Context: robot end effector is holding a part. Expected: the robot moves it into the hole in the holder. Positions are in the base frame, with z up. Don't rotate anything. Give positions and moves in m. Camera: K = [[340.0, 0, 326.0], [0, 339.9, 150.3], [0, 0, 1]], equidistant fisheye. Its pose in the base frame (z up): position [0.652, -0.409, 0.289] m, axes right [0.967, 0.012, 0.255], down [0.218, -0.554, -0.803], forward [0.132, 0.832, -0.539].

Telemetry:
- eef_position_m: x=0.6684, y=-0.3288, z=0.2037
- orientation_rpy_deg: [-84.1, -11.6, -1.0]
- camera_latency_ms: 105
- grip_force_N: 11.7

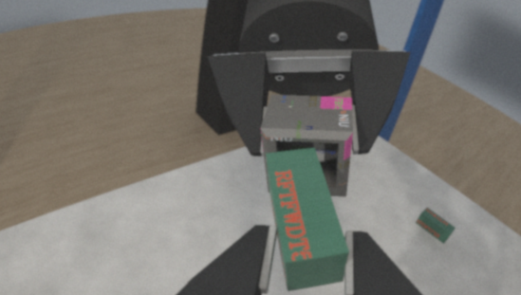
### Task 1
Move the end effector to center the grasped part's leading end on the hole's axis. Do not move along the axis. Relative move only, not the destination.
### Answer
x=0.0066, y=-0.0001, z=0.0008
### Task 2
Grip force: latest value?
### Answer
11.7 N
